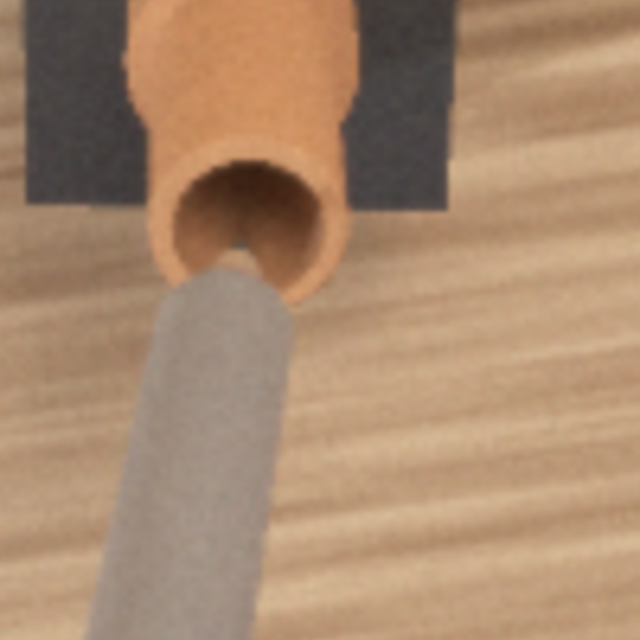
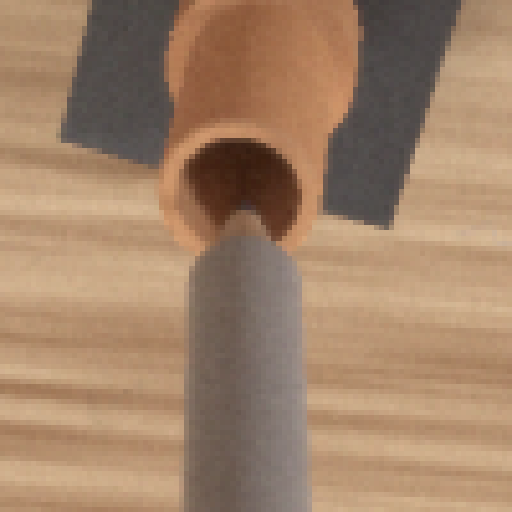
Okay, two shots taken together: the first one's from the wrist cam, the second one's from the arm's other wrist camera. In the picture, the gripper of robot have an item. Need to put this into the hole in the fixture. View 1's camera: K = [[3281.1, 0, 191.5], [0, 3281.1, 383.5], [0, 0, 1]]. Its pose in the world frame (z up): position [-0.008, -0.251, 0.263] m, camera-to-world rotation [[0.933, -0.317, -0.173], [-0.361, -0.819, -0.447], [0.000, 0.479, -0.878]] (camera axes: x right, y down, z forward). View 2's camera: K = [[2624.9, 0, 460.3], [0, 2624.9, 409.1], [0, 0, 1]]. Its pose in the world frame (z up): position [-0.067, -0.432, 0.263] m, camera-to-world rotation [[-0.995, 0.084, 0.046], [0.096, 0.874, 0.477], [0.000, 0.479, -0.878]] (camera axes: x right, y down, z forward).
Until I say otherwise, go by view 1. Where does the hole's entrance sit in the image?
[248, 229]
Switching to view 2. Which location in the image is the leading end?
[244, 205]
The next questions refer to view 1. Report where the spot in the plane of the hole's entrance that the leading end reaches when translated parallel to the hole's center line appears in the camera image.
[239, 232]
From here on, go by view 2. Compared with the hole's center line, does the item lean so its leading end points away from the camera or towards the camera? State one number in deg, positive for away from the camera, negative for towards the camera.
-2
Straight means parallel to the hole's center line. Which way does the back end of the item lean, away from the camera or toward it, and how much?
Away from the camera, 2 degrees.
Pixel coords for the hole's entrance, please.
[238, 195]
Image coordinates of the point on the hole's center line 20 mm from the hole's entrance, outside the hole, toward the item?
[219, 301]
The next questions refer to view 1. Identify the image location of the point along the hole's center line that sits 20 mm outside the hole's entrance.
[253, 368]
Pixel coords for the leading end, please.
[240, 246]
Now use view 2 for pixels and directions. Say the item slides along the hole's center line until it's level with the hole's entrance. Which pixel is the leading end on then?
[245, 195]
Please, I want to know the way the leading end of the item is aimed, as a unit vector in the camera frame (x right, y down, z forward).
[-0.07, -0.53, 0.85]
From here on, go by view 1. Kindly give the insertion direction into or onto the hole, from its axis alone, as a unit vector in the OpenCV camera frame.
[0.00, -0.48, 0.88]
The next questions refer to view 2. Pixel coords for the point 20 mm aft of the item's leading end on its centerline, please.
[245, 326]
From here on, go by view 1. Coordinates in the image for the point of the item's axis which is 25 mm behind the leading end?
[209, 413]
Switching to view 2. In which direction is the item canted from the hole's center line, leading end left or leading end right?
Left
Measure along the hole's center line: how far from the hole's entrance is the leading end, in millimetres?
2.2 mm
